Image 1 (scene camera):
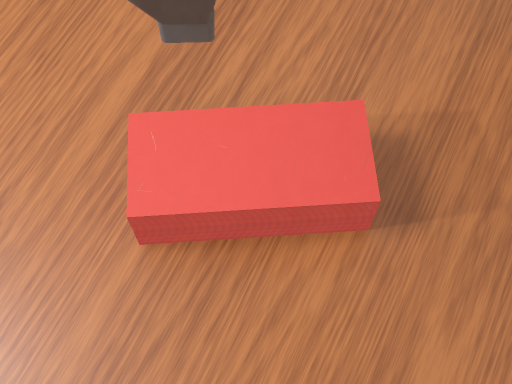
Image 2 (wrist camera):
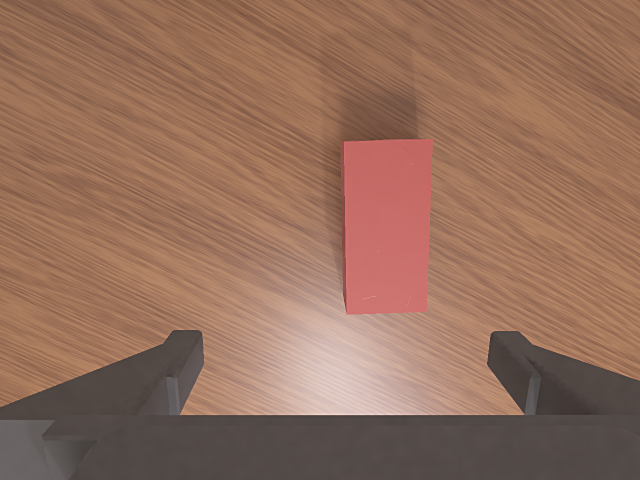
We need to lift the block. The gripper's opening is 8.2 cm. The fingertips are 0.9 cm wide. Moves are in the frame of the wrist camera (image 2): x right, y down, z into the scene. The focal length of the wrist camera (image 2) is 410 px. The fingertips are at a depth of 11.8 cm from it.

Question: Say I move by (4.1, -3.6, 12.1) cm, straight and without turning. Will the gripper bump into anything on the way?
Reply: Yes.

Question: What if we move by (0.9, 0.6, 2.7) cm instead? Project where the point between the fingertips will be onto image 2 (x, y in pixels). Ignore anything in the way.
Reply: (368, 345)

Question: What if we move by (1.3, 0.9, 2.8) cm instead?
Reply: (379, 353)
